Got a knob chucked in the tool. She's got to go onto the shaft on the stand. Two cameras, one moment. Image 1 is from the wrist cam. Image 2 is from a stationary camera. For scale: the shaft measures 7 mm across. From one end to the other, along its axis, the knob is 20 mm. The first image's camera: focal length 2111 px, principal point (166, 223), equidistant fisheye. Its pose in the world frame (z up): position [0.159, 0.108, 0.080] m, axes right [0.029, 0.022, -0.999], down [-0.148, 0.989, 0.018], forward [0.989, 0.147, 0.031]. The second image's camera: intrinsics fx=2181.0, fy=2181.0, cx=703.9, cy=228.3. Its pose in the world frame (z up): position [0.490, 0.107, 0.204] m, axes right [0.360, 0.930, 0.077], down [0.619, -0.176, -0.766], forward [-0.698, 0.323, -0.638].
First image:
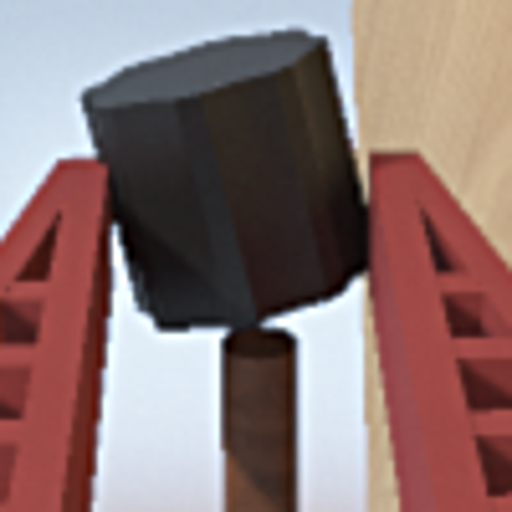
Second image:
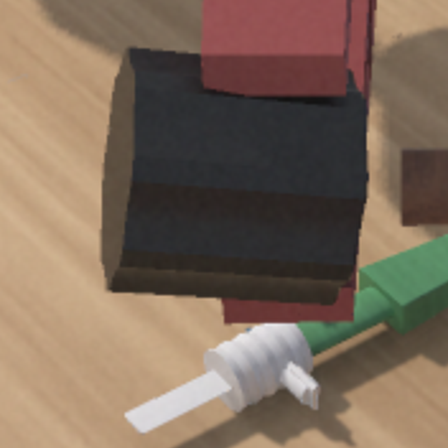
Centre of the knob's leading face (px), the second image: (342, 187)
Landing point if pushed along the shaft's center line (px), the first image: (259, 342)
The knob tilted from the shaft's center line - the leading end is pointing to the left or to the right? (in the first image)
Right
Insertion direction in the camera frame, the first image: [0.03, 0.92, 0.39]
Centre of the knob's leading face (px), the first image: (258, 287)
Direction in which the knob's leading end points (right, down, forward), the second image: [0.93, 0.07, 0.37]
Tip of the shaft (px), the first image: (259, 341)
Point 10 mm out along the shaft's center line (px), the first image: (258, 236)
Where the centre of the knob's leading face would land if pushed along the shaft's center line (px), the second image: (401, 187)
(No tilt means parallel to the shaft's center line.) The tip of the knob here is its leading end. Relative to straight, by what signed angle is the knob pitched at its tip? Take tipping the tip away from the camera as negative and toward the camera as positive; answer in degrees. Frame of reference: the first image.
+7°
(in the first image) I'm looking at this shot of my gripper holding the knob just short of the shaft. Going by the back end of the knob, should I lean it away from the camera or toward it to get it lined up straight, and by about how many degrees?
Toward the camera, 7°
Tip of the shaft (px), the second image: (401, 187)
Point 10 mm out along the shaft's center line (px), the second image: (289, 189)
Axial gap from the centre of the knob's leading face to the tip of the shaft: 5 mm
